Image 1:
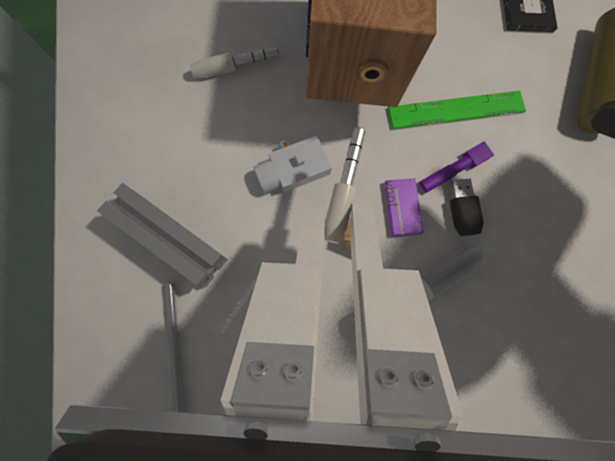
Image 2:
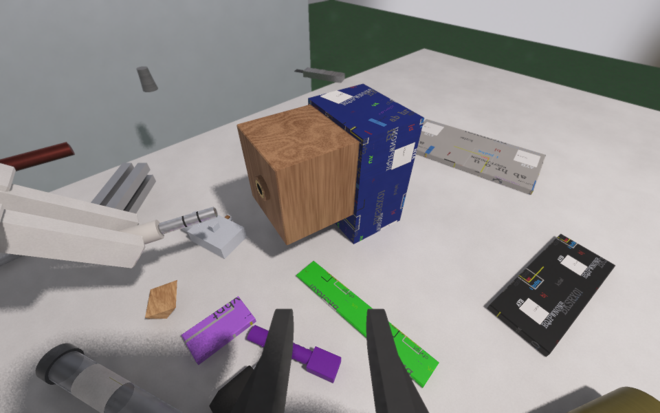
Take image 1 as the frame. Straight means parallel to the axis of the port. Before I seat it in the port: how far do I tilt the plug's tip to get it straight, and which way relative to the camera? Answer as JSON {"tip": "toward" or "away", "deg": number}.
{"tip": "away", "deg": 1.9}
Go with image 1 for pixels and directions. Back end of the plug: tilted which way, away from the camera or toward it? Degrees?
Away from the camera, 1.9°
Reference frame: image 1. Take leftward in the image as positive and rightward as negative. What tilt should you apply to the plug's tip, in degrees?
10.6°
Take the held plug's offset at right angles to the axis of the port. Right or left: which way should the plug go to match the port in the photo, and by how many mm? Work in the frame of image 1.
Right, 4.6 mm
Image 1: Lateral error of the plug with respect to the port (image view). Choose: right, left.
Left
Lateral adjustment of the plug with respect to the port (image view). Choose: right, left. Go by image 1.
Right
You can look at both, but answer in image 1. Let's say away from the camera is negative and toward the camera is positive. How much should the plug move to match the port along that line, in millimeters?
+6.6 mm
